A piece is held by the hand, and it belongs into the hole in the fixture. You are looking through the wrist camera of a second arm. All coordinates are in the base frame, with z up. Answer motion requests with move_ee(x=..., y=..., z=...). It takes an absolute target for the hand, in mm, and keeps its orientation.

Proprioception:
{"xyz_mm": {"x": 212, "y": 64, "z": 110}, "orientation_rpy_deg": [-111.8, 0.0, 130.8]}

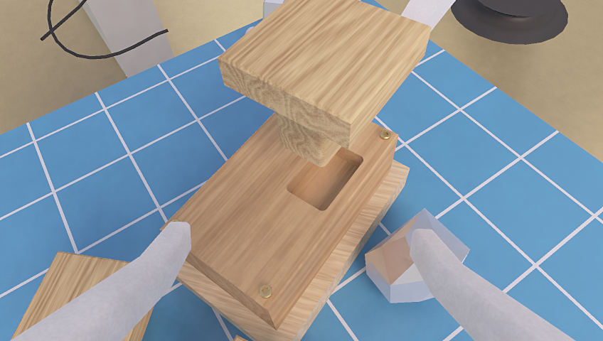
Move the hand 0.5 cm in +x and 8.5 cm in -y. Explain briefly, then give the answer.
Now at {"x": 212, "y": 64, "z": 110}
Move by {"x": 5, "y": -85, "z": 0}
x: 212 + 5 = 217
y: 64 - 85 = -21
z: 110 + 0 = 110
Final answer: move_ee(x=217, y=-21, z=110)
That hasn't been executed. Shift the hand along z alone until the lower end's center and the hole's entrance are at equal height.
move_ee(x=212, y=64, z=74)
